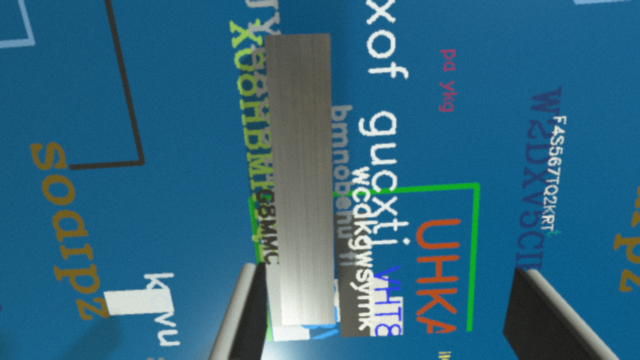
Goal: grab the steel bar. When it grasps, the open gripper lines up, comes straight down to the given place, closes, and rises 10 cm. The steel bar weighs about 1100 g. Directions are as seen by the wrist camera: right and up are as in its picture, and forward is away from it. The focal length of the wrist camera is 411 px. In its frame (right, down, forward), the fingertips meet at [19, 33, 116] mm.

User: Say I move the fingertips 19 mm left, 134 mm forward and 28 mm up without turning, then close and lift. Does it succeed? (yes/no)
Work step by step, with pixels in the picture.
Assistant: Open fingertips: [263, 187] and [375, 190]
Their height above the table: 8 mm
Way in: clear.
The fingers overlap it by 16 mm from their tips.
Width at the pads: 33 mm
Once gripped, the pads press on it head-on.
Weight: about 1100 g
Center of mass: [304, 189], 1 mm horizontally from the middle of where it's gripped
The pads can hold that.
Answer: yes

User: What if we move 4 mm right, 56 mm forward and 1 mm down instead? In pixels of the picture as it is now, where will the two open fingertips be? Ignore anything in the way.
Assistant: [294, 260] and [457, 263]
